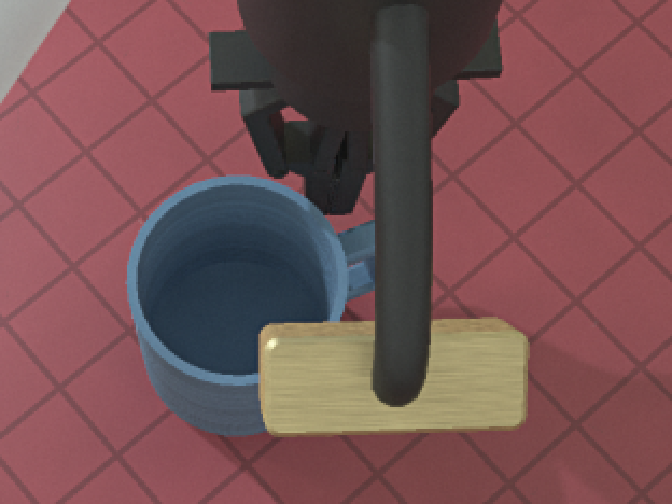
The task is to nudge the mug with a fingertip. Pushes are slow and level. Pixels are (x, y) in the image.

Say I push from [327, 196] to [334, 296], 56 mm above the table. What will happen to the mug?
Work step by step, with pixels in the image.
In the image, it goes mostly down.
The center of mass is at [250, 313]. Projected to the push's height, it's at [251, 297].
The push's line passes right of the center of mass.
Pushing down, right of the center of mass, turns it clockwise.
Answer: It slides, and turns clockwise by about 30° (seen from above).
